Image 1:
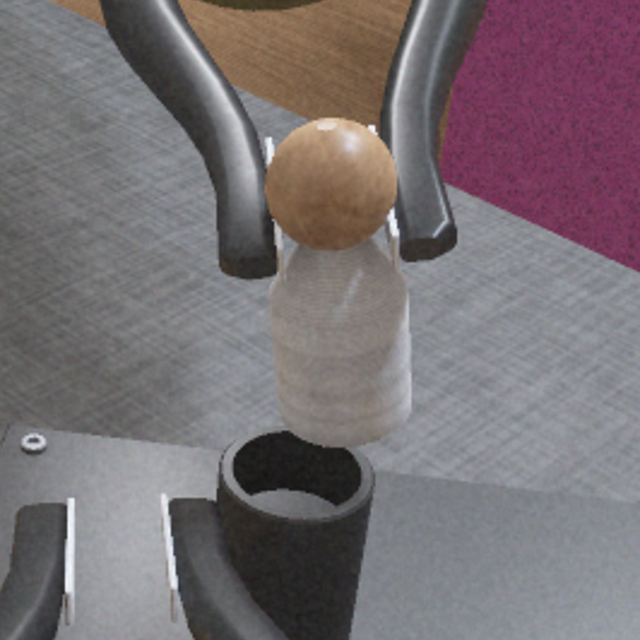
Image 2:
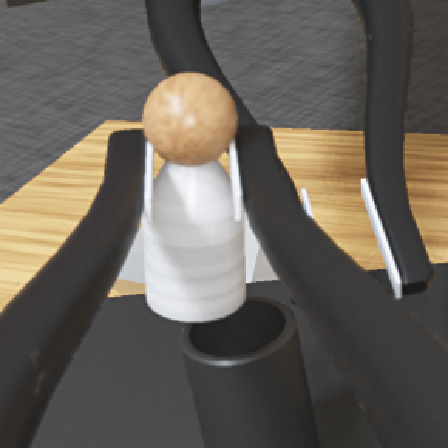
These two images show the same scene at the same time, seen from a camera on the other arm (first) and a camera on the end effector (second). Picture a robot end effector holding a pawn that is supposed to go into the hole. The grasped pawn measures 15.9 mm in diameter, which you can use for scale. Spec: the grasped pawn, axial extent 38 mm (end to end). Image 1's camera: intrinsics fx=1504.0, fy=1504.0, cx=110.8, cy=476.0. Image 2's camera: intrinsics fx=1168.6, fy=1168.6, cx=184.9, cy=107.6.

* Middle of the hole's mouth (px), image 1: x=296, y=470
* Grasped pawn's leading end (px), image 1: x=345, y=409
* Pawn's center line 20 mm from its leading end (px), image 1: x=336, y=268
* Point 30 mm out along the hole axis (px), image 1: x=322, y=260
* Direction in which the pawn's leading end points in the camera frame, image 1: [0.15, 0.77, 0.62]
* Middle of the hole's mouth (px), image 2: x=236, y=327
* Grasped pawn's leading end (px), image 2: x=196, y=297
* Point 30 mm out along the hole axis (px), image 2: x=201, y=164
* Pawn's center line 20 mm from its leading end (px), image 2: x=192, y=183
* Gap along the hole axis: 8 mm
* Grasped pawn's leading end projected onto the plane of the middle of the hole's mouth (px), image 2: x=206, y=339
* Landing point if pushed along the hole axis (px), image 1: x=337, y=461
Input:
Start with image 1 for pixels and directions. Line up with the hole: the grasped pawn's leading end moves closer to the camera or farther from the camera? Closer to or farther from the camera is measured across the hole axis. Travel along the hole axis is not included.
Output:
Closer
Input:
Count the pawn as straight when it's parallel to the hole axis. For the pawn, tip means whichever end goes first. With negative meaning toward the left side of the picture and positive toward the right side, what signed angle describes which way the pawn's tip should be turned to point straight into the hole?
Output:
-9°
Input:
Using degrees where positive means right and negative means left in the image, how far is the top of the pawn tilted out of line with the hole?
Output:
-9°
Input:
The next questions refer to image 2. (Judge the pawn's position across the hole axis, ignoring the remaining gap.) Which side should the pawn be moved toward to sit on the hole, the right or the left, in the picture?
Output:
right
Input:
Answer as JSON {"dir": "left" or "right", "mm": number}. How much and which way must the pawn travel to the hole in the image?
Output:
{"dir": "right", "mm": 5}
